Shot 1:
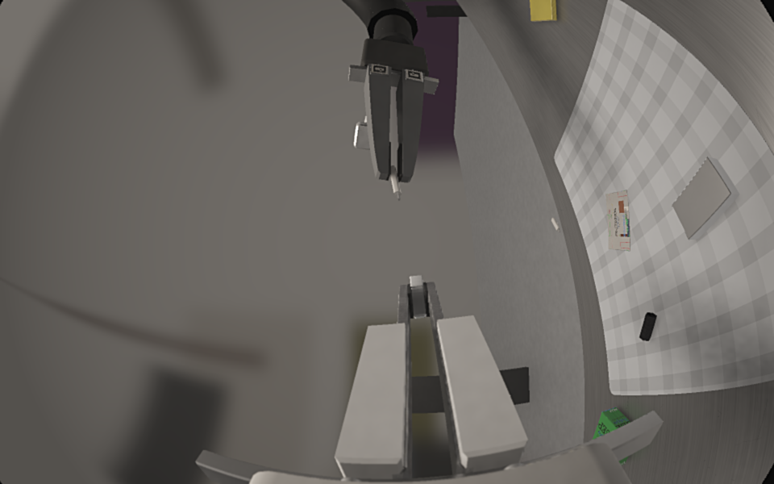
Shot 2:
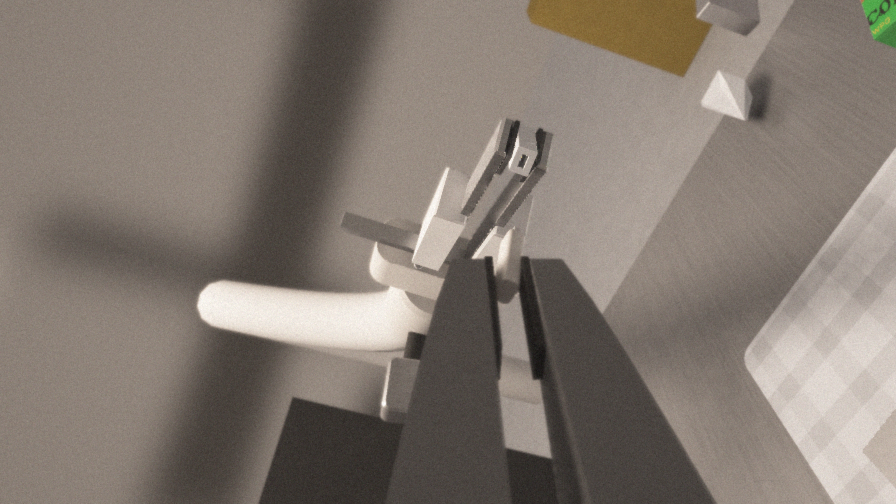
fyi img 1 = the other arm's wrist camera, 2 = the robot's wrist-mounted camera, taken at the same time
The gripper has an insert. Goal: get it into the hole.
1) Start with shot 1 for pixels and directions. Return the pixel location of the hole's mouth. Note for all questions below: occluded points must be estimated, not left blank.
(416, 277)
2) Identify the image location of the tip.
(399, 199)
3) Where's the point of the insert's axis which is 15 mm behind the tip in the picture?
(395, 182)
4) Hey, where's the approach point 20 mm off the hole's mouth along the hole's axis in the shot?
(413, 247)
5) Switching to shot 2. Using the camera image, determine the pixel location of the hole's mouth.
(523, 161)
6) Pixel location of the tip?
(513, 231)
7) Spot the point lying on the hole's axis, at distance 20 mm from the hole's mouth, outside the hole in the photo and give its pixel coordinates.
(524, 186)
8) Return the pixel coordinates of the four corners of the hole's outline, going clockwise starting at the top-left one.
(522, 154), (528, 156), (523, 168), (517, 166)
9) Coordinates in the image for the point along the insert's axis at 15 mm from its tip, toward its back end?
(509, 260)
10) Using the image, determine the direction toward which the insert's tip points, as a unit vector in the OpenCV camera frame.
[0.16, -0.51, 0.84]
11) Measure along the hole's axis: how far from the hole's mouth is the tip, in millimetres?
58 mm
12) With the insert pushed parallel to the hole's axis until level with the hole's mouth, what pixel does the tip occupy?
(511, 146)
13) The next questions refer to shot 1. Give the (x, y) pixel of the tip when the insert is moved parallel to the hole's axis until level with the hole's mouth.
(406, 280)
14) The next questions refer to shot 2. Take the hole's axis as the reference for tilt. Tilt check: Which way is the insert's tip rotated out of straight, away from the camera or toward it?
The tip is rotated 2° away from the camera.
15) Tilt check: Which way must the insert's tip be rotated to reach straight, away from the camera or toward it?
The tip must be rotated 2° toward the camera.
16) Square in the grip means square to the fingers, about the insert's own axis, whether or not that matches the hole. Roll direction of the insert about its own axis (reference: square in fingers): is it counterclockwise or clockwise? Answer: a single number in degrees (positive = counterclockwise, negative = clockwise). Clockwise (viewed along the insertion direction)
-26
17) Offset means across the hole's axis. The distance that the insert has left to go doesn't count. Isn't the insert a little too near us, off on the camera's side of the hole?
Yes
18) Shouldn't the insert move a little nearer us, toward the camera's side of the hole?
No
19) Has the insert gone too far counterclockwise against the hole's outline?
No
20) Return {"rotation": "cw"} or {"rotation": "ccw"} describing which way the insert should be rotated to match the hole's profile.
{"rotation": "ccw"}
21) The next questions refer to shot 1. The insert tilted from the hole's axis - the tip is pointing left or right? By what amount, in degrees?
5° right
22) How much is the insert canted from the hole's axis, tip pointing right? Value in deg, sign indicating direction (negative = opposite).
5
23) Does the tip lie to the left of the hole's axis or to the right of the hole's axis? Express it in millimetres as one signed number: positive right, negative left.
-6
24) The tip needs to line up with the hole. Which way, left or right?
right
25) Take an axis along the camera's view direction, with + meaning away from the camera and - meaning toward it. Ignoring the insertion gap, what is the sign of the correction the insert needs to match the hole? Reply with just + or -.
-
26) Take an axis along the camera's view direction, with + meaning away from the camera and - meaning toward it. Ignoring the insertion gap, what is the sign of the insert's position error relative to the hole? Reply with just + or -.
+
